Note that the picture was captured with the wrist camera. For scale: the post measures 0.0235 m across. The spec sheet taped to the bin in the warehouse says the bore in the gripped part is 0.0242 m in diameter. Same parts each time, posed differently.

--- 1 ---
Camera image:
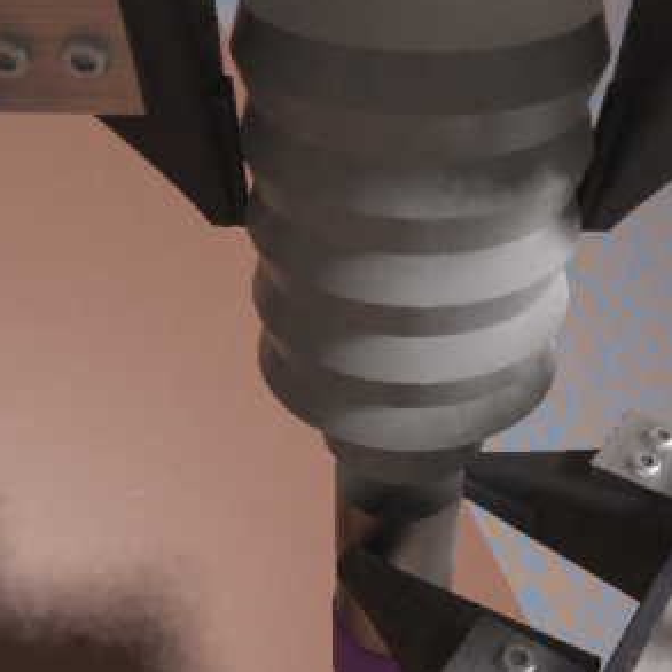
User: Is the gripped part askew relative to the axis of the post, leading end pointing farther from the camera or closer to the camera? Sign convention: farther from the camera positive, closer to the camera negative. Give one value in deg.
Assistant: 0
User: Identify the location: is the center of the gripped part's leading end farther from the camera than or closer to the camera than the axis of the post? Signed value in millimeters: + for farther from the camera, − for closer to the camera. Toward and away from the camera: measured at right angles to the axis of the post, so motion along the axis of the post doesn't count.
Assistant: -0.1

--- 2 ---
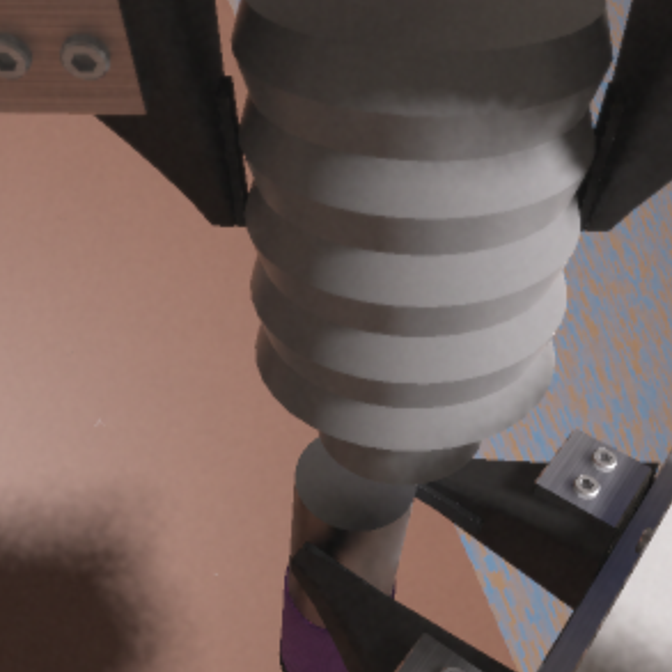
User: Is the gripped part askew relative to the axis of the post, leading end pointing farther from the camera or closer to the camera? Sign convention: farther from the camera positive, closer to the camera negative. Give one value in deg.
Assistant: -7
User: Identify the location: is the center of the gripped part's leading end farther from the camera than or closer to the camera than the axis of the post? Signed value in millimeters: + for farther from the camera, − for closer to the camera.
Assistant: -1.8

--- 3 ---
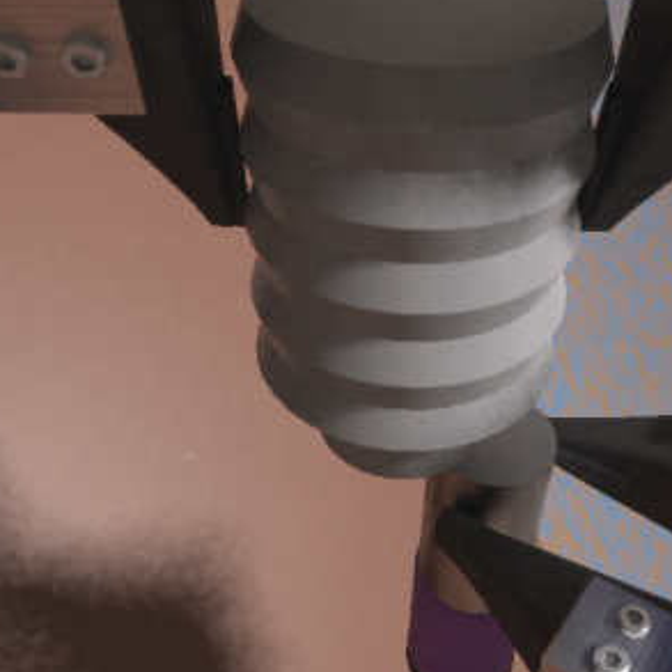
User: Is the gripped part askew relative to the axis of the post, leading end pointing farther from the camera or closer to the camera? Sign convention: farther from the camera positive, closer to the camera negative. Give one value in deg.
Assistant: 0
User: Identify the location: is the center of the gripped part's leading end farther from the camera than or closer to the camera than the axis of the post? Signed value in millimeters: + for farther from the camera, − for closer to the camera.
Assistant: -6.5

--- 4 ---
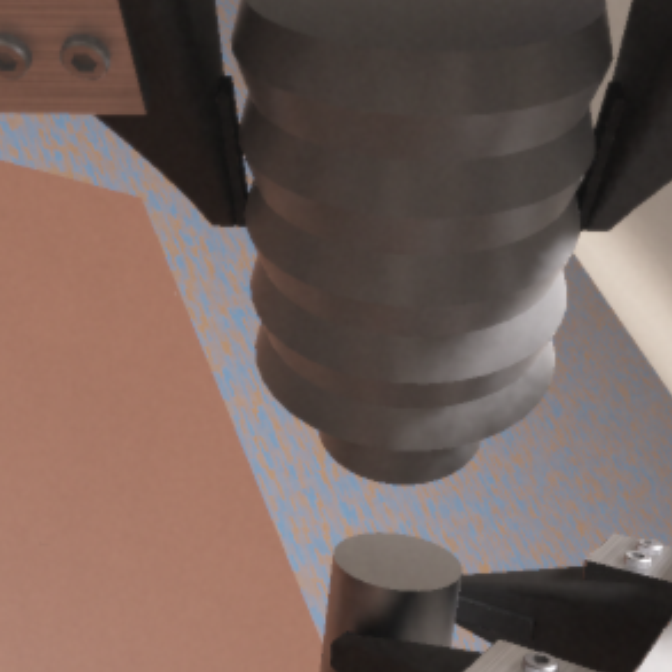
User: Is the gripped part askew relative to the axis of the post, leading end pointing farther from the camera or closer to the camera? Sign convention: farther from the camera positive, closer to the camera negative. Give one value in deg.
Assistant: +29
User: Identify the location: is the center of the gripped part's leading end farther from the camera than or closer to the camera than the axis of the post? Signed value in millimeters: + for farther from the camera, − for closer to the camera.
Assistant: -3.7

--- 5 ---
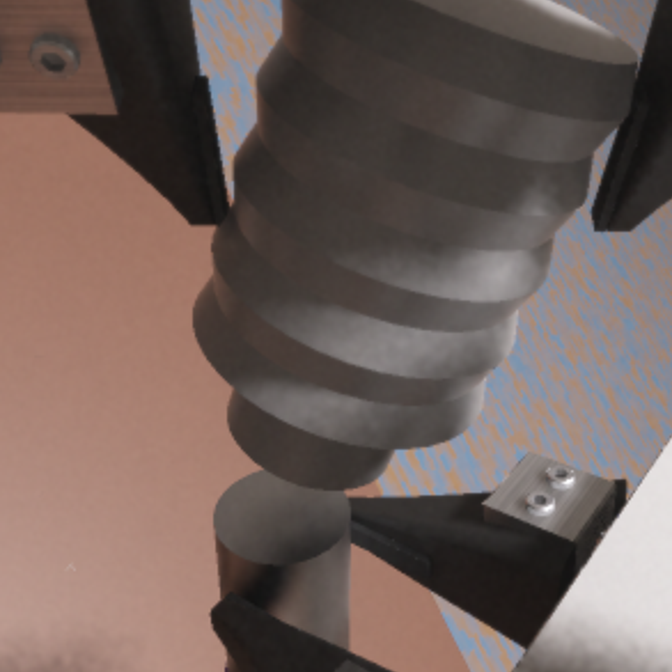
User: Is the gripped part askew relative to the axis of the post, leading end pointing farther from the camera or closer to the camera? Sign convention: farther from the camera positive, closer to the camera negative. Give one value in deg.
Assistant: +2
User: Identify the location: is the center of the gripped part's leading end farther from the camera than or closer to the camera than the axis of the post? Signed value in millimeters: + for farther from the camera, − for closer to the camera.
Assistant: +4.3

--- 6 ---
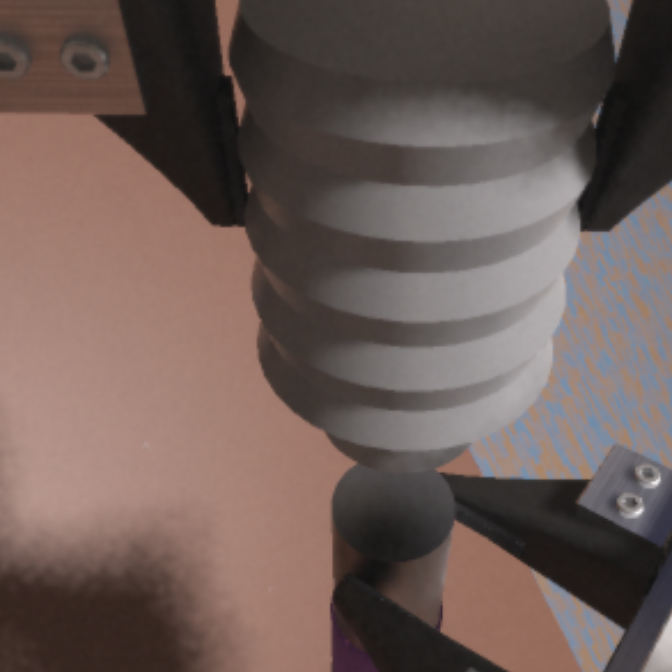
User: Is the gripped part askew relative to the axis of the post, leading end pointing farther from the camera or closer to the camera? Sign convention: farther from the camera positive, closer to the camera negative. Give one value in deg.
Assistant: -3
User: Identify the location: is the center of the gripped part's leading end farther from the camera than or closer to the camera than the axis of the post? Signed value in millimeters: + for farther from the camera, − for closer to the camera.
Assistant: +6.0

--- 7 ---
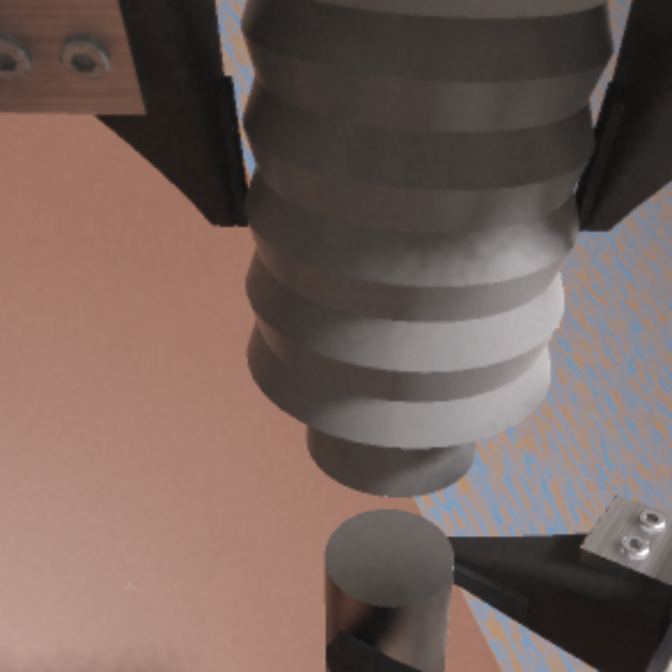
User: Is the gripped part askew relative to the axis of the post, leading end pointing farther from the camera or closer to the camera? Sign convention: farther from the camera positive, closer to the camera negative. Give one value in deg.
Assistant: 0
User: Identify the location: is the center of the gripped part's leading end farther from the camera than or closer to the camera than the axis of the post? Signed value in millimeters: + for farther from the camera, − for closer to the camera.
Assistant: +2.0

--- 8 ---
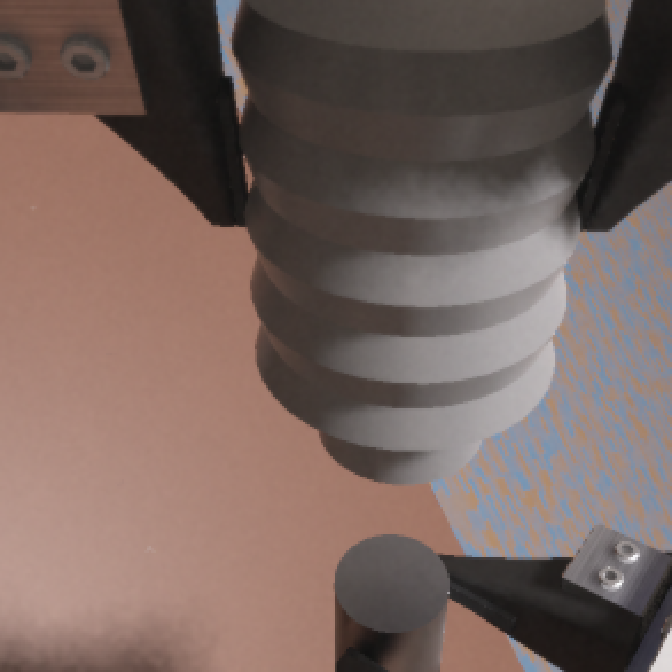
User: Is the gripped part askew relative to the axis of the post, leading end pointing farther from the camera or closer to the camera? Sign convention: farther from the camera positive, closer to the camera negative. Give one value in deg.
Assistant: 0
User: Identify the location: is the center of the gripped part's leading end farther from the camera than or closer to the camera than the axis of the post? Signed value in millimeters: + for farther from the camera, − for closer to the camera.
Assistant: 0.0
